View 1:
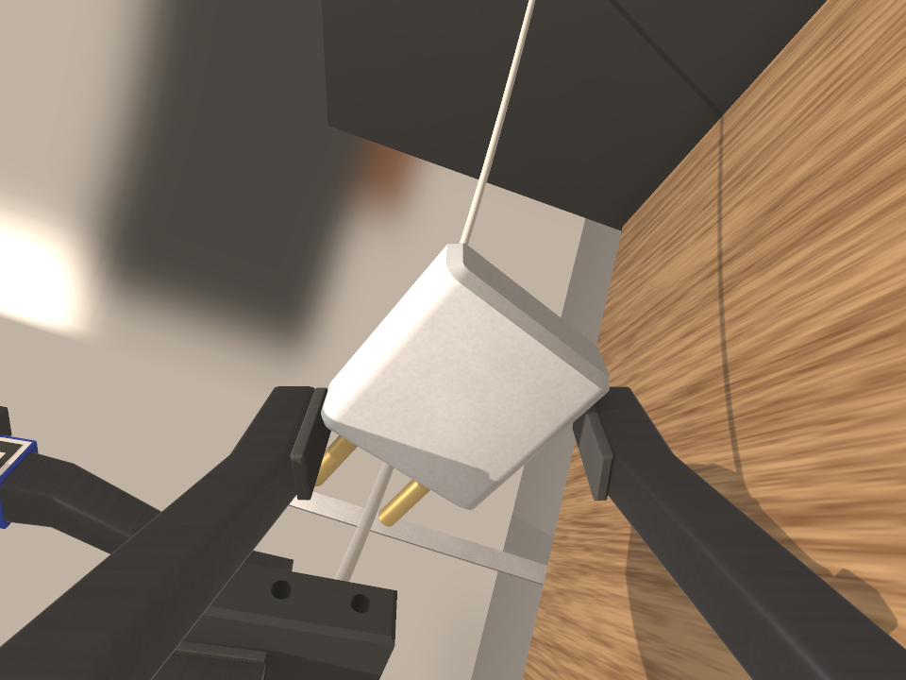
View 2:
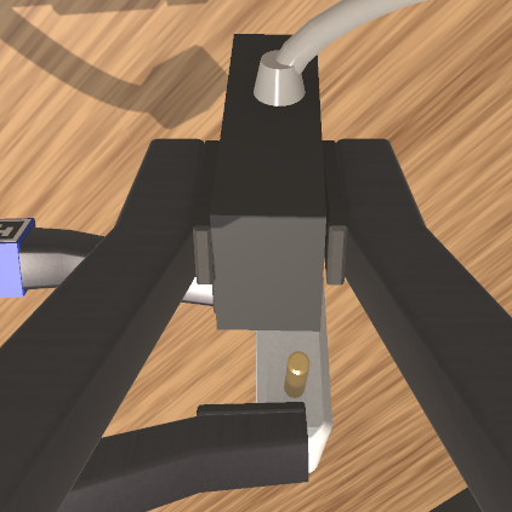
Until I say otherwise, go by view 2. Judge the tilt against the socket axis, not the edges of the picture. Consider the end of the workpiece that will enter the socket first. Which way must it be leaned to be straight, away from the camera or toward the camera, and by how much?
Away from the camera, 20.4°
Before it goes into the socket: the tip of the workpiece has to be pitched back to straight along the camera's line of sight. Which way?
Away from the lens
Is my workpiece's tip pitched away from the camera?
No.
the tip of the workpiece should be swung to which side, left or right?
left
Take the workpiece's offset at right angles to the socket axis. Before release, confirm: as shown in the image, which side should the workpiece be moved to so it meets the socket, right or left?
Left
